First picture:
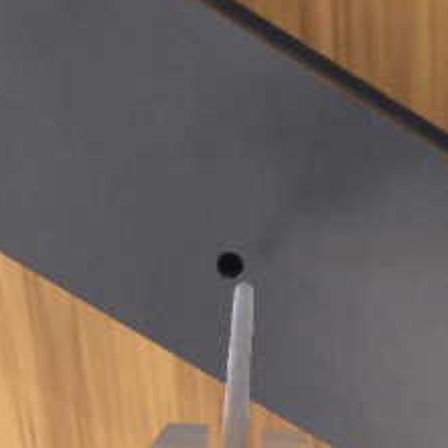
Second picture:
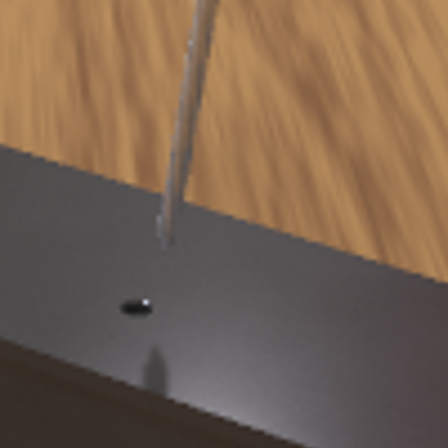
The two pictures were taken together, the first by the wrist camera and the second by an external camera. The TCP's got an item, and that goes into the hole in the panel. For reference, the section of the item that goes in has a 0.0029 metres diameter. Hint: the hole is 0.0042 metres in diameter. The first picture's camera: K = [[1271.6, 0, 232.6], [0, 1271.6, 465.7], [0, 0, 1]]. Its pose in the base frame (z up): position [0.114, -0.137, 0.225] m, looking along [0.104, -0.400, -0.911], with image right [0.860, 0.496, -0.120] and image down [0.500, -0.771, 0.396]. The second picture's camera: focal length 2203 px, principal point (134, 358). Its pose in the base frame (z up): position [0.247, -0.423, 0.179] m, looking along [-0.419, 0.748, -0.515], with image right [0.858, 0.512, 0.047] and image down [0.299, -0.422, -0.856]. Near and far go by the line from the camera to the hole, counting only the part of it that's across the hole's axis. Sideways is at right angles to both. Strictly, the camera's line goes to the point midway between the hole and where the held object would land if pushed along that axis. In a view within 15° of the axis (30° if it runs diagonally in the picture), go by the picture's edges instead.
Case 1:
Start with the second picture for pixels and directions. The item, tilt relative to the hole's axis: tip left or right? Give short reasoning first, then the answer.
Tip at (164, 255)
30 mm back along its center line: (198, 57)
If it were straight, that would be at (177, 49)
The difference has a component of 21.1 px right
At about 7.83 px/mm, that's 21.1 / 7.83 = 2.7 mm
Its back end leans asin(2.7 / 30) = 5° that way, so its tip points left
Answer: left
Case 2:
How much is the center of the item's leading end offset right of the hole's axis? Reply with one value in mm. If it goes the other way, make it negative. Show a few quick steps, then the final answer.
Tip at (164, 255), hole at (136, 307)
Gap along the axis ≈ 8.4 mm
Pushed straight in, it lands at (161, 309)
Its miss has a component of 24.6 px right
Scale that way ≈ 7.29 px/mm
Offset = 24.6 / 7.29 = 3.4 mm
Answer: 3.4
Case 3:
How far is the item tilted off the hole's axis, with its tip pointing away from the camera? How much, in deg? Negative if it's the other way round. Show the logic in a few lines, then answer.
Tip at (164, 255)
30 mm back along its center line: (198, 57)
If it were straight, that would be at (177, 49)
The difference has a component of 5.7 px toward the camera
At about 3.09 px/mm, that's 5.7 / 3.09 = 1.8 mm
Its back end leans asin(1.8 / 30) = 3° that way, so its tip points away from the camera
Answer: 3
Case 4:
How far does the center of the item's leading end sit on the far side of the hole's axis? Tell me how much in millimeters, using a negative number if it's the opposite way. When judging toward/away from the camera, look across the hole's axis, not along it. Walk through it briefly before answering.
The second picture: tip at (164, 255), hole at (136, 307)
The first picture: tip at (244, 282), hole at (229, 266)
Let g be the gap along the axis, d the offset away from the second picture's camera, and s the offset to the right in the second picture
s ≈ 3.4 mm
In the second picture it looks 7.2 mm out along the axis: 0.87 g + 0.49 d = 7.2
In the first picture it looks 1.2 mm out along the axis: 0.28 g - 0.88 d - 0.39 s = 1.2
Solving: g = 8.4 mm, d = -0.2 mm
Answer: -0.2
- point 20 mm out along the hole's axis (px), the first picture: (212, 301)
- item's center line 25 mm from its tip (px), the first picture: (240, 343)
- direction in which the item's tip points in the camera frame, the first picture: [0.03, -0.46, 0.89]
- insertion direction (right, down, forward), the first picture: [0.12, -0.40, 0.91]
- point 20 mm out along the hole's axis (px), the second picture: (143, 176)
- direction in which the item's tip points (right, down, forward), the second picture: [-0.13, 0.81, 0.56]
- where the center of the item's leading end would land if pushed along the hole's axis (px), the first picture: (250, 268)
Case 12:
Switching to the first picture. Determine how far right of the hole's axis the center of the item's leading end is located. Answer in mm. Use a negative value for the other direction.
3.2
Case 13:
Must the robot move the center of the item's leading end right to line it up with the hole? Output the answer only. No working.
no
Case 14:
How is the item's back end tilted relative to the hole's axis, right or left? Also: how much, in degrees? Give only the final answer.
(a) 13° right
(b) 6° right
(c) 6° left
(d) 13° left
b
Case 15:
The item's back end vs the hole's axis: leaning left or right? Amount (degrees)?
right, 6°
